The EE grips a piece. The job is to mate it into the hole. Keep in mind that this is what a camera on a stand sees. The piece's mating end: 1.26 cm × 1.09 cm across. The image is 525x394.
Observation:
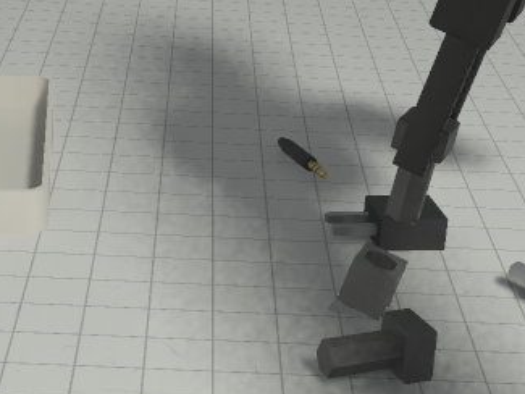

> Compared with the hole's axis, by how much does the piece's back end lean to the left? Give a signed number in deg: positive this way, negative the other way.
6.5

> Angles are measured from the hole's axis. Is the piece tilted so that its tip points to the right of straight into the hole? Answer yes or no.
yes

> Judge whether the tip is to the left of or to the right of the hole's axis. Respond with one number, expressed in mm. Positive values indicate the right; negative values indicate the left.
1
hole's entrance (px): (381, 260)
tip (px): (402, 216)
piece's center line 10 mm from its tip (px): (409, 189)
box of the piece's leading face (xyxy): [386, 209, 417, 223]
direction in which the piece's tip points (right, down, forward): [-0.22, 0.89, 0.40]
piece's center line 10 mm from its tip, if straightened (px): (412, 191)
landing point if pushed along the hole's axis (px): (381, 263)
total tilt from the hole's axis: 7.5°
